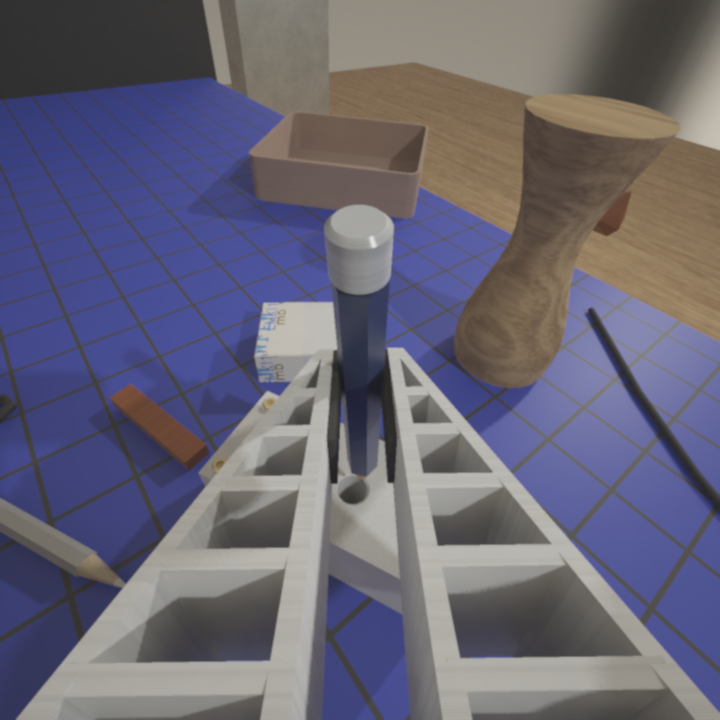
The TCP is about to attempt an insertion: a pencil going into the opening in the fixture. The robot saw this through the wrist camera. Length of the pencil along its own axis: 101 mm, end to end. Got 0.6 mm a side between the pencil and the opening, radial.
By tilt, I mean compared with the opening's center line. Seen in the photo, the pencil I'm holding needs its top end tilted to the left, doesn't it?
No
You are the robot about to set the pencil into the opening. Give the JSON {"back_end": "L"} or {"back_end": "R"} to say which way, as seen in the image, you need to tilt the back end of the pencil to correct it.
{"back_end": "R"}
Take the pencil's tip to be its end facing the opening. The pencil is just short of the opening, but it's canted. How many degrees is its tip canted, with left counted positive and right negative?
-3°
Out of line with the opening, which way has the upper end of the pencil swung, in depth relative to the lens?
Toward the lens
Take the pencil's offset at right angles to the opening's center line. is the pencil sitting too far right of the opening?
yes
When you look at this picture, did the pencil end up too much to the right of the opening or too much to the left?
right
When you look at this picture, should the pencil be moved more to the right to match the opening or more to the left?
left
